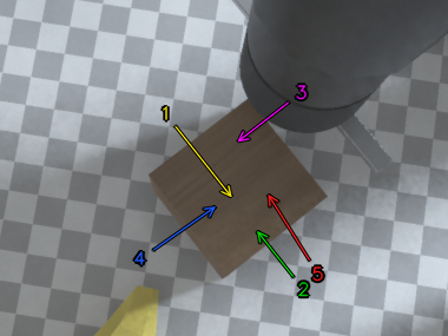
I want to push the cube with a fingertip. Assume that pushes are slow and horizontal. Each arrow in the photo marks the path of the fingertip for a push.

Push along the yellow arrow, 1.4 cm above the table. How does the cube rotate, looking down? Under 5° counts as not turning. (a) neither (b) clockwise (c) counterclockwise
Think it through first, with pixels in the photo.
The push goes from (175, 126) to (230, 196).
In the photo, it goes mostly down.
The center of mass is at (234, 193). Projected to the push's height, it's at (232, 197).
The push's line passes through the center of mass.
Pushing down, through the center of mass, slides it with almost no turn.
Answer: a
